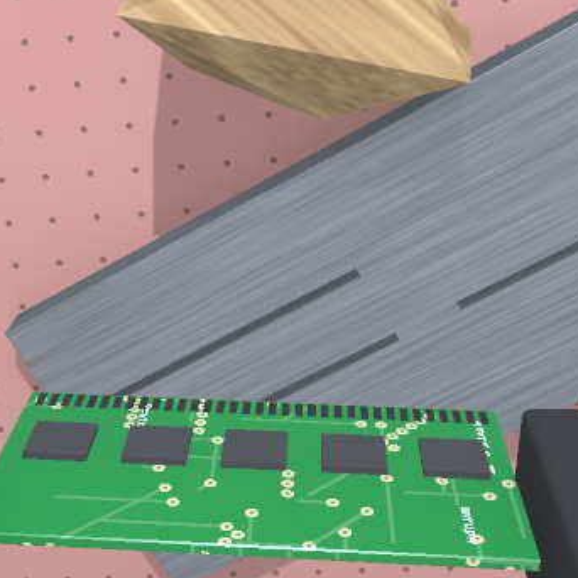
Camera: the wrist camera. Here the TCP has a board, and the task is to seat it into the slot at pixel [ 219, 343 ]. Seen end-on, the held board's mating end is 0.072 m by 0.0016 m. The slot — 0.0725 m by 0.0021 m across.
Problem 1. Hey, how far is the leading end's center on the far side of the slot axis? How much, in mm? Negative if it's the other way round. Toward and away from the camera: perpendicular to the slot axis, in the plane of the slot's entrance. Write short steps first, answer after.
Leading end at (260, 405), slot at (219, 343)
Gap along the axis ≈ 70.1 mm
Pushed straight in, it lands at (288, 234)
Its miss has a component of 121.9 px toward the camera
Scale that way ≈ 4.12 px/mm
Offset = 121.9 / 4.12 = 29.6 mm
Answer: -29.6
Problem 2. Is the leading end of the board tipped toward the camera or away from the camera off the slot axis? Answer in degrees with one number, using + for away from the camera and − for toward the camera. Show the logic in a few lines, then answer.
If it were straight, the board would be seen about 31° from end-on
It's seen about 30° from end-on
Its back end leans 31 - 30 = 1° toward the camera, so its leading end points away from the camera
Answer: 1
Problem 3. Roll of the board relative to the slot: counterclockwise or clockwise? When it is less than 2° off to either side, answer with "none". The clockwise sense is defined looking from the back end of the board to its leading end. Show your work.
Across its leading end, its midline runs from (41, 396) to (484, 415)
Matched to the slot, that would run from (76, 500) to (456, 303)
So it's rolled about 32° clockwise
Answer: clockwise
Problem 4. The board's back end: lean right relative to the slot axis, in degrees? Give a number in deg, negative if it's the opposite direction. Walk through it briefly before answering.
Leading end at (260, 405)
30 mm back along its center line: (247, 528)
If it were straight, that would be at (239, 531)
The difference has a component of 6.9 px right
At about 7.84 px/mm, that's 6.9 / 7.84 = 0.9 mm
Its back end leans asin(0.9 / 30) = 2° that way, so its leading end points left
Answer: 2
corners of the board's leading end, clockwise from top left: (41, 391), (484, 410), (484, 419), (42, 400)
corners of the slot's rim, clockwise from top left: (89, 405), (351, 270), (356, 278), (94, 413)
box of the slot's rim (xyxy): [89, 270, 356, 413]
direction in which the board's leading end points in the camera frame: [0.06, -0.20, 0.98]
